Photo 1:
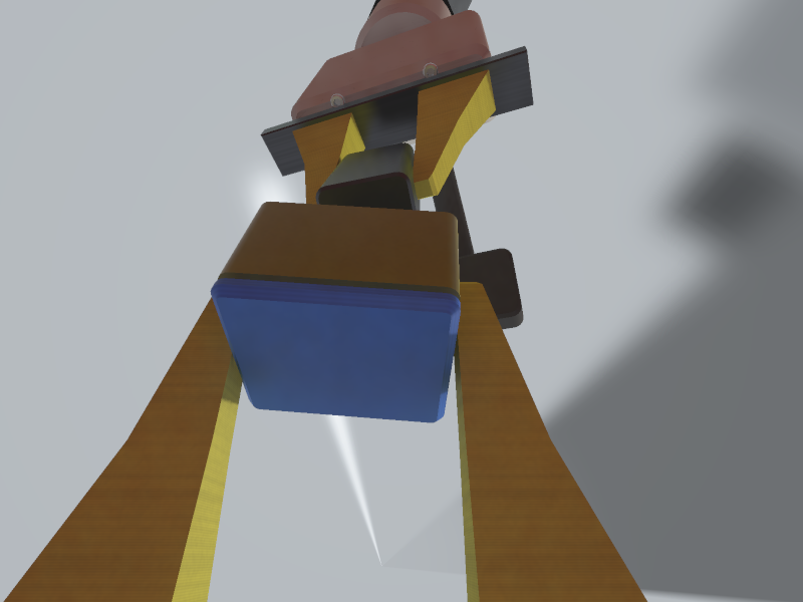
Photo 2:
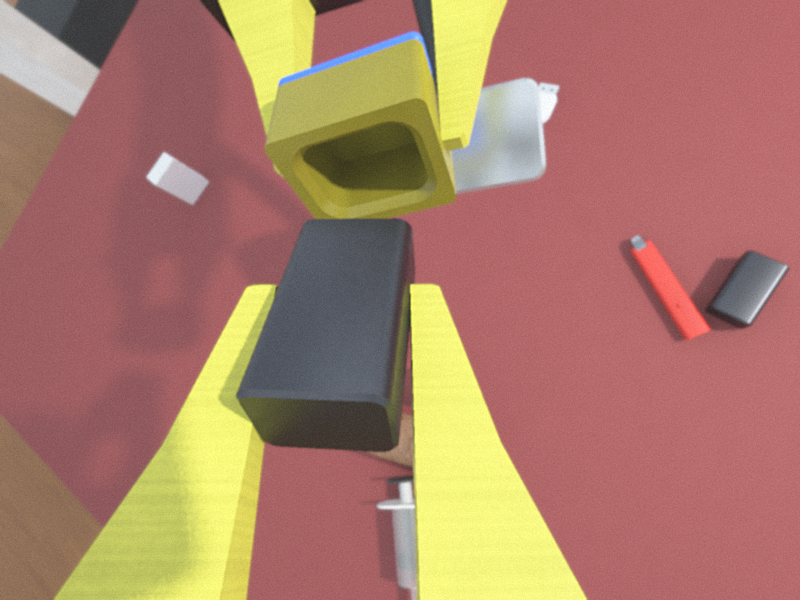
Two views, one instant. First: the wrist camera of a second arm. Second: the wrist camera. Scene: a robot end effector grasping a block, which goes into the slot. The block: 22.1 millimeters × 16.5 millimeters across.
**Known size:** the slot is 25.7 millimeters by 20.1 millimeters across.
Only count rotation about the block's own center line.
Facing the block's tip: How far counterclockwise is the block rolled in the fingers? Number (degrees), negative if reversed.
-5
